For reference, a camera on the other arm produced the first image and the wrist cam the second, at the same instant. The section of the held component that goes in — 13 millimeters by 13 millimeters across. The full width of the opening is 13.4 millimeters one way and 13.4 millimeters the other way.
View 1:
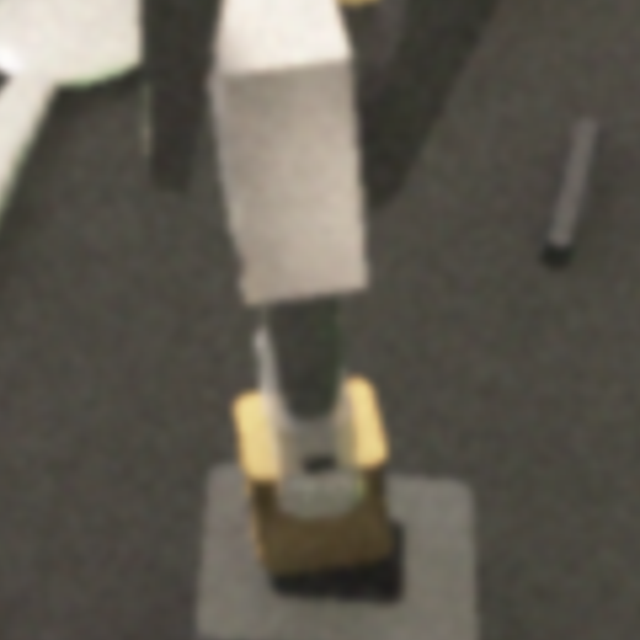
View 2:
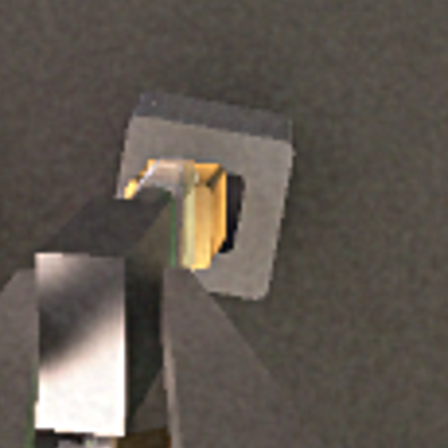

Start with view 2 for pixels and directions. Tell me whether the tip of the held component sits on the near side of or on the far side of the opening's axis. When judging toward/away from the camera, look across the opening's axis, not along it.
Near side
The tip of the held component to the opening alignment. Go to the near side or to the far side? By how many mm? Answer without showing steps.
2 mm to the far side
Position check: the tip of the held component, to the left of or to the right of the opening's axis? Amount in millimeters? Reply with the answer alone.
2 mm left
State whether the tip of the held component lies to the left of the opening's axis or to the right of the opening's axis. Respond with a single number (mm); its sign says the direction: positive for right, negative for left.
-2
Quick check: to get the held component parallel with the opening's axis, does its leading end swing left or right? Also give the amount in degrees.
8° left
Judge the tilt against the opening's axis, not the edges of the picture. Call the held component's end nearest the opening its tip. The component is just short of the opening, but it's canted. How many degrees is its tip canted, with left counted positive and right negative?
-8°
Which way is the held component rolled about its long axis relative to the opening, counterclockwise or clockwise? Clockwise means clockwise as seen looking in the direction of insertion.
Counterclockwise
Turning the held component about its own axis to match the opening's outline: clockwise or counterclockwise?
Clockwise
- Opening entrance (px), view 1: (338, 556)
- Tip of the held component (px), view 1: (318, 527)
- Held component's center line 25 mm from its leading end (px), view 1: (299, 322)
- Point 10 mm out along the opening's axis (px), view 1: (346, 477)
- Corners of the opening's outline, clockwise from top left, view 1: (272, 508), (406, 518), (406, 606), (268, 596)
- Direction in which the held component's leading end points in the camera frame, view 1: [0.13, 0.76, 0.64]
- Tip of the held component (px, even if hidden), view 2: (186, 200)
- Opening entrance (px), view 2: (198, 208)
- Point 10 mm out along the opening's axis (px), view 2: (194, 228)
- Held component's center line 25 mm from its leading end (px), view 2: (148, 251)
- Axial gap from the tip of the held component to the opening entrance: 2 mm
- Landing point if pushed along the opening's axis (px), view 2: (187, 196)
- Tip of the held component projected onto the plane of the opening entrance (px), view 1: (317, 544)
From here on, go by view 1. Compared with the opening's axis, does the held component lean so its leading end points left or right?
Right
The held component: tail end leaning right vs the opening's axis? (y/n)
No
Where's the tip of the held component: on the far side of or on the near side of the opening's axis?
Far side
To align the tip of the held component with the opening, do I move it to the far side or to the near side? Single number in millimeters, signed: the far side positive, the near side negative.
-2
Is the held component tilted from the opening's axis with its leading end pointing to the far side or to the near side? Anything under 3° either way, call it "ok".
ok
